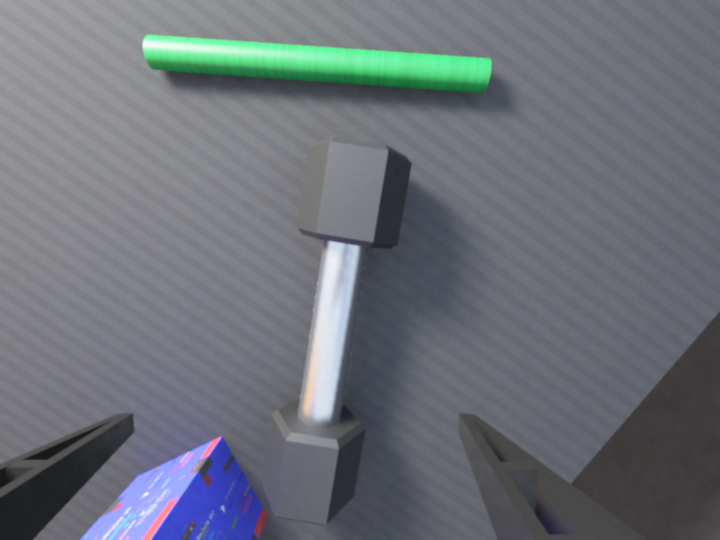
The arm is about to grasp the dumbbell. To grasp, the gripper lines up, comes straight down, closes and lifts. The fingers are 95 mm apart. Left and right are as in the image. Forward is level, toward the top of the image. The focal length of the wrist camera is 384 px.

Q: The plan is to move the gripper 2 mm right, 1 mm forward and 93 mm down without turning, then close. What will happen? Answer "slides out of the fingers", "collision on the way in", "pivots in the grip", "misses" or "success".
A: slides out of the fingers
